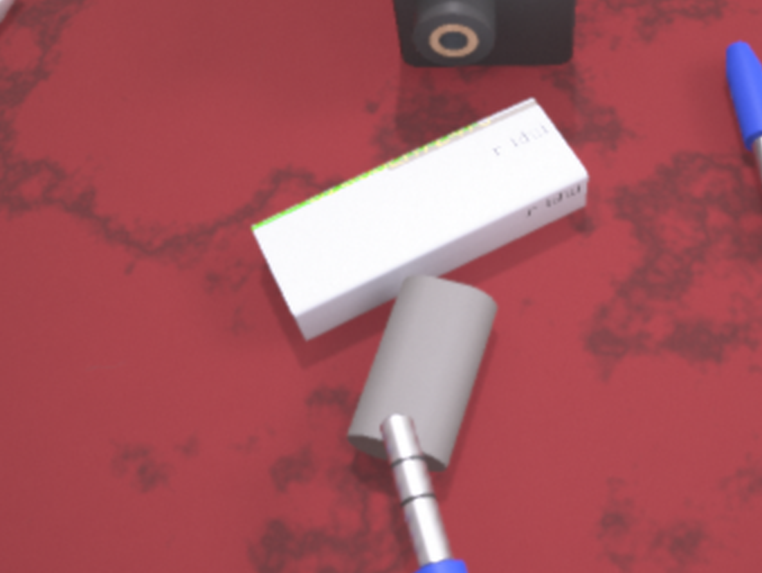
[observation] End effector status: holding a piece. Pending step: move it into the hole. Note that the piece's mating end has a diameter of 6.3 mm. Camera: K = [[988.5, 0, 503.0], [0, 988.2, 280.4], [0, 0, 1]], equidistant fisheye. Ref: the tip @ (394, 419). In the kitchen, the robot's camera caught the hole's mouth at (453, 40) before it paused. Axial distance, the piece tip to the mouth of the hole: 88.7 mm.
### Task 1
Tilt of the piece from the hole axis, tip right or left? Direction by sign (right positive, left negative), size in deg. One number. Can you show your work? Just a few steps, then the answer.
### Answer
Tip at (394, 419)
20 mm back along its center line: (422, 518)
If it were straight, that would be at (390, 524)
The difference has a component of 32.2 px right
At about 5.65 px/mm, that's 32.2 / 5.65 = 5.7 mm
Its tail end leans asin(5.7 / 20) = 17° that way, so its tip points left
Answer: -17

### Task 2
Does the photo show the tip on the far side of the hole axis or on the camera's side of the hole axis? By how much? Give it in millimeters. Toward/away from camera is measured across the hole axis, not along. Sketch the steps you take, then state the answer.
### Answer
Tip at (394, 419), hole at (453, 40)
Gap along the axis ≈ 88.7 mm
Pushed straight in, it lands at (416, 49)
Its miss has a component of 11.0 px away from the camera
Scale that way ≈ 2.88 px/mm
Offset = 11.0 / 2.88 = 3.8 mm
Answer: far side, 3.8 mm

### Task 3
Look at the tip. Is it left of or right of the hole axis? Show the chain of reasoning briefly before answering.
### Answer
Tip at (394, 419), hole at (453, 40)
Gap along the axis ≈ 88.7 mm
Pushed straight in, it lands at (416, 49)
Its miss has a component of 36.9 px left
Scale that way ≈ 4.39 px/mm
Offset = 36.9 / 4.39 = 8.4 mm
Answer: left

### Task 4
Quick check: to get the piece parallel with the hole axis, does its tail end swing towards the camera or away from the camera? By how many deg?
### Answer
away, 5°
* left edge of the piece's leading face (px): (383, 421)
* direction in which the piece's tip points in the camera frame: [-0.29, -0.81, 0.50]
